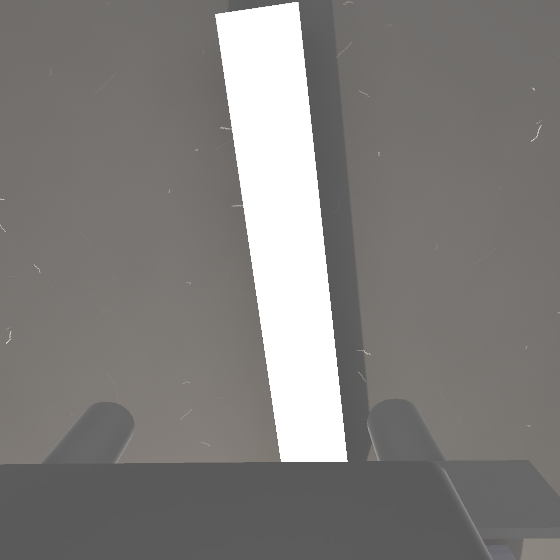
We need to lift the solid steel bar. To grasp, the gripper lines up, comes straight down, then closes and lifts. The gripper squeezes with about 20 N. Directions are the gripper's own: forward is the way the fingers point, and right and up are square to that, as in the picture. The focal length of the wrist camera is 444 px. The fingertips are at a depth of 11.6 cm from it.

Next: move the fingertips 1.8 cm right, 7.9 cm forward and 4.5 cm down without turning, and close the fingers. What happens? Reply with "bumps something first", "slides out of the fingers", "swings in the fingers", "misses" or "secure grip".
swings in the fingers

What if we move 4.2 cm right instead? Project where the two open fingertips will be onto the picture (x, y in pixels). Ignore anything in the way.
(297, 418) and (529, 416)

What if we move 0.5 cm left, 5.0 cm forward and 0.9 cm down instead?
(169, 369) and (328, 367)

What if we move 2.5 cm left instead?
(42, 421) and (269, 419)

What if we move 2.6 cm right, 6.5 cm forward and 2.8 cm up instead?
(249, 265) and (404, 262)
